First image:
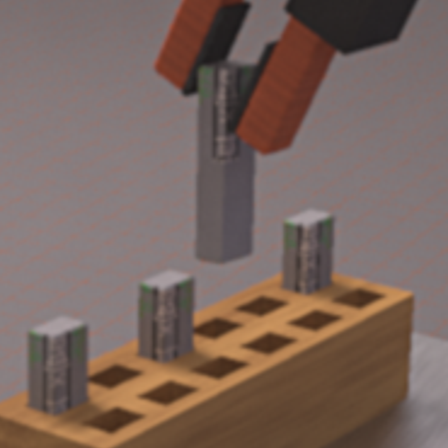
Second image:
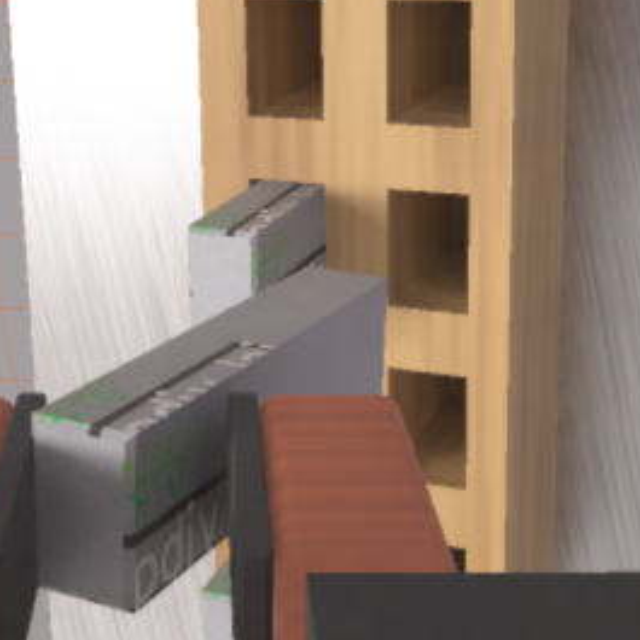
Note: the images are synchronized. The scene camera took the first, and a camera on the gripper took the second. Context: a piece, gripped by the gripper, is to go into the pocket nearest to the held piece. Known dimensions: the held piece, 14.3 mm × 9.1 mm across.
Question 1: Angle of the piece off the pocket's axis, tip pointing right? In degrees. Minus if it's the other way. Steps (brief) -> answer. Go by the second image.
Tip at x=346, y=335
50 mm back along its center line: x=102, y=499
If it were straight, that would be at x=136, y=548
The difference has a component of 35.5 px left
At about 11.86 px/mm, that's 35.5 / 11.86 = 3.0 mm
Its tail end leans asin(3.0 / 50) = 3° that way, so its tip points right
So: +3
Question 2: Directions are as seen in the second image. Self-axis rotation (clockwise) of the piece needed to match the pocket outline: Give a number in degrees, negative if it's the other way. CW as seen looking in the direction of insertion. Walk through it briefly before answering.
Across its tip, its midline runs from x=344, y=393 to x=349, y=276
Matched to the pocket, that would run from x=345, y=393 to x=347, y=276
So it's rolled about 1° clockwise
So: -1
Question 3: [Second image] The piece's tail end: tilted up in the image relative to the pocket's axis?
yes
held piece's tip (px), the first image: x=224, y=257
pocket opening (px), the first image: x=220, y=367
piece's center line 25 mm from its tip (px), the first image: x=226, y=168
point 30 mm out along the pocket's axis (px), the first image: x=223, y=266
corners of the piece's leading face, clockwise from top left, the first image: x=198, y=259, x=226, y=251, x=249, y=255, x=221, y=264
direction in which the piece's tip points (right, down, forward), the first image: [0.00, 0.96, 0.27]
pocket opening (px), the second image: x=427, y=251
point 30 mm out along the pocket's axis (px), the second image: x=351, y=327
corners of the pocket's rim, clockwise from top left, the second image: x=387, y=188, x=469, y=194, x=468, y=315, x=387, y=306
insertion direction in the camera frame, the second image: [0.43, -0.23, 0.87]
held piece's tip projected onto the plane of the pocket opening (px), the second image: x=429, y=251
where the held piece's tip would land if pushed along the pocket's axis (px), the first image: x=220, y=367
